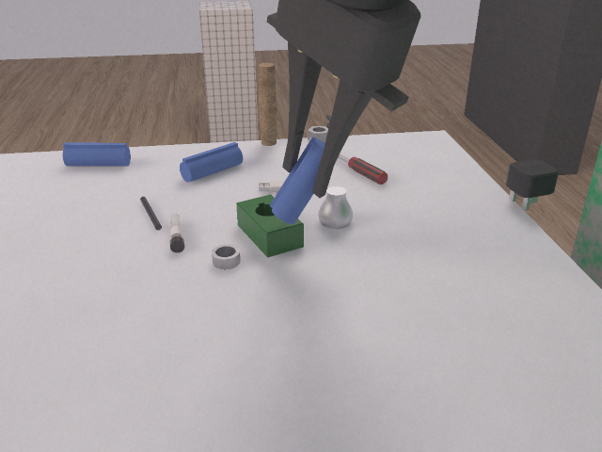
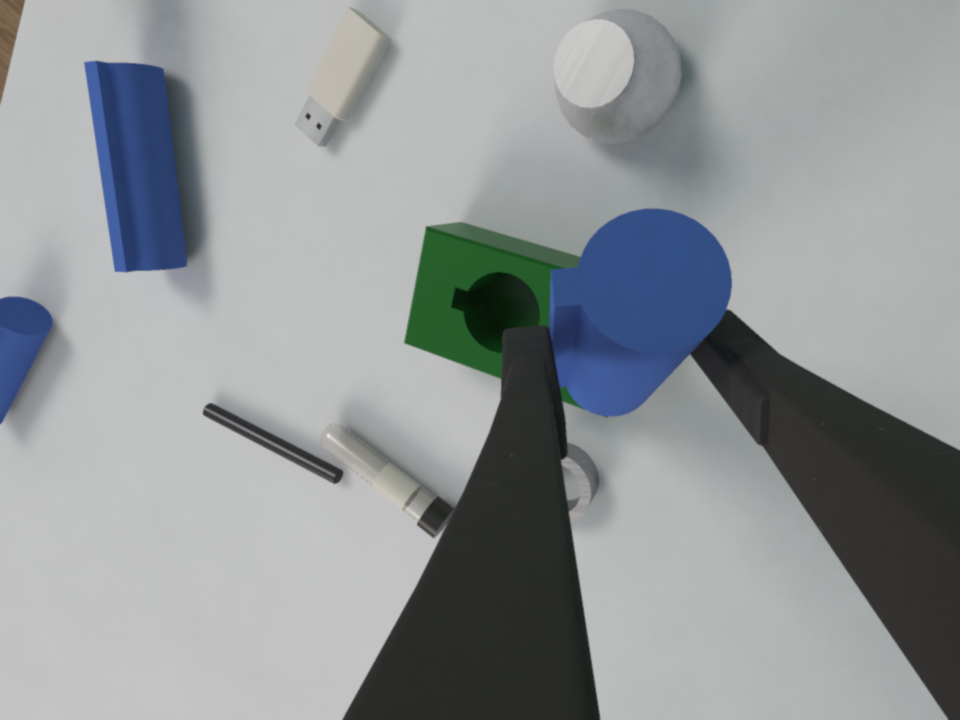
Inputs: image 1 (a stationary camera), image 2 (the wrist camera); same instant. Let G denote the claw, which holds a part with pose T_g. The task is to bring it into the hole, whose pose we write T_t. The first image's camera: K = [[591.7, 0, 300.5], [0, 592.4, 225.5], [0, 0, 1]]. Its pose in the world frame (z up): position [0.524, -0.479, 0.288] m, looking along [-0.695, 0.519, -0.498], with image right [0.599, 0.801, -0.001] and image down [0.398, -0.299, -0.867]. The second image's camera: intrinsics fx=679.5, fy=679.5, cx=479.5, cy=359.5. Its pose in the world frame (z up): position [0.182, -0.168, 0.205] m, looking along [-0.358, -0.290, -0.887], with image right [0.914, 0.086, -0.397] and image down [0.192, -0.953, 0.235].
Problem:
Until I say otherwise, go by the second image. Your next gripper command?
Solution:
Tilt the part's tail end 16° left and 27° down in the image, pivoting on its tip. Twist it 24° clockwise, as seen from its tail end. Shift the part 35 mm left and 11 mm up in the image. Then slide it straight in.
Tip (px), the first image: [283, 216]
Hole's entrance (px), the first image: [267, 210]
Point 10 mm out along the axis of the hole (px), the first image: [267, 200]
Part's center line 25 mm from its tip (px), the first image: [298, 193]
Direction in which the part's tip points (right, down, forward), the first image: [-0.52, 0.79, 0.33]
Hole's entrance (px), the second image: [500, 313]
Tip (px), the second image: [609, 371]
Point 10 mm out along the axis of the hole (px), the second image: [487, 319]
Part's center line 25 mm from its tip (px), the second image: [619, 349]
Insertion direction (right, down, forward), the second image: [0.40, -0.23, 0.89]
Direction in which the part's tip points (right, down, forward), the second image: [0.09, 0.21, 0.97]
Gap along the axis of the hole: 12 mm
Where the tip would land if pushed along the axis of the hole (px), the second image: [619, 360]
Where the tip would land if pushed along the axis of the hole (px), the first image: [283, 227]
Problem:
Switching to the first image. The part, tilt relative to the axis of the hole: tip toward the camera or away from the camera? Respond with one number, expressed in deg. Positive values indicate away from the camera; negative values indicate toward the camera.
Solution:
-5
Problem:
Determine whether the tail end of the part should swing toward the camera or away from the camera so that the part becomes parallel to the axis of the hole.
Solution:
Toward
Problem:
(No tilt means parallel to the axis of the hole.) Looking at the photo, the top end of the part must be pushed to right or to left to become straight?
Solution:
left
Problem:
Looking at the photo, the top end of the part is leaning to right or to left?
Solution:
right
